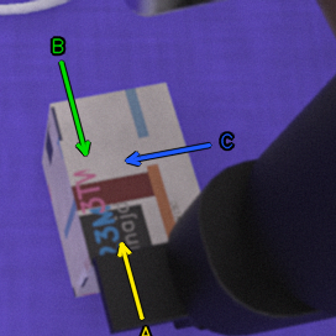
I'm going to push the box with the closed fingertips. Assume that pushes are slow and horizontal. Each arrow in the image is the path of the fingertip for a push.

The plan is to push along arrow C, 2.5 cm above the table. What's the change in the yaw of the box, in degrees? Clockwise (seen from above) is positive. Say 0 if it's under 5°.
-20

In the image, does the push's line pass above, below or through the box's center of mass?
Above it

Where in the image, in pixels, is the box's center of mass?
(117, 196)

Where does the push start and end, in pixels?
From (209, 145) to (128, 160)
